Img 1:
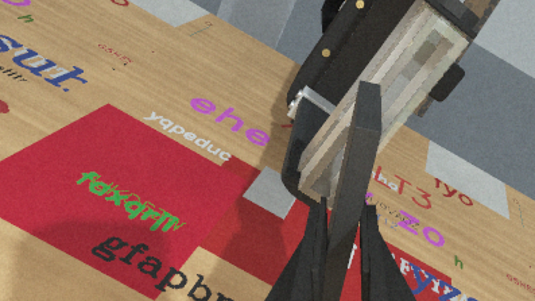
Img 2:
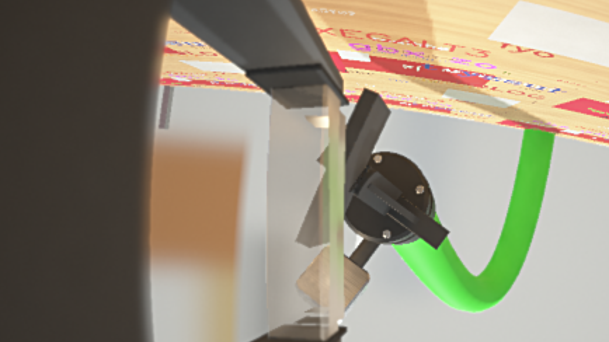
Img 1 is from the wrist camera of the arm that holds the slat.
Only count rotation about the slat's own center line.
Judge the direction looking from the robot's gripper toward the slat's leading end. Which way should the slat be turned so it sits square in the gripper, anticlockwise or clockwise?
anticlockwise
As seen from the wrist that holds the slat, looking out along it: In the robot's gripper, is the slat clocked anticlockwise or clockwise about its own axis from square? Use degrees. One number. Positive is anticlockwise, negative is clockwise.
-12
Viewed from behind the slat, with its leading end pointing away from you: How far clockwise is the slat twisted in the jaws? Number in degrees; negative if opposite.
12
